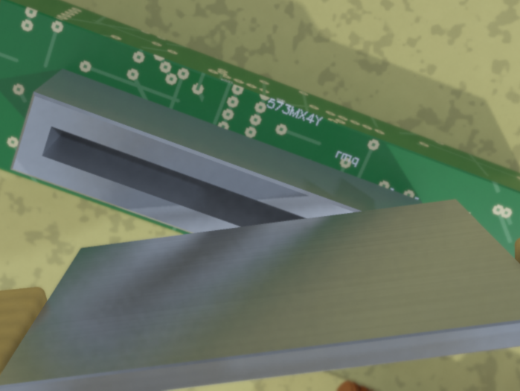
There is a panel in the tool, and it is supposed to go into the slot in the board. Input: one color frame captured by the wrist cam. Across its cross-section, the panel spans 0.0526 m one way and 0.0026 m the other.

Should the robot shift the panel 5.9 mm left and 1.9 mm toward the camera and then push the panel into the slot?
No. Tilt the panel's rear end 6.0 degrees away from the camera, pivoting on its leading end. Roll it 28.4 degrees clockwise, as seen from its rear end. Then make that move, and push it straight in.
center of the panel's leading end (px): (268, 231)
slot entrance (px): (228, 206)
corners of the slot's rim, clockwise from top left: (51, 126), (409, 255), (395, 282), (41, 155)
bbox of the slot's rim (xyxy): [41, 126, 409, 282]
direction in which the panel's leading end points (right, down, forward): [-0.01, -0.19, 0.98]
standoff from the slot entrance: 3.8 mm
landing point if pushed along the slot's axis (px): (268, 220)
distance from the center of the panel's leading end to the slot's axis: 6.1 mm
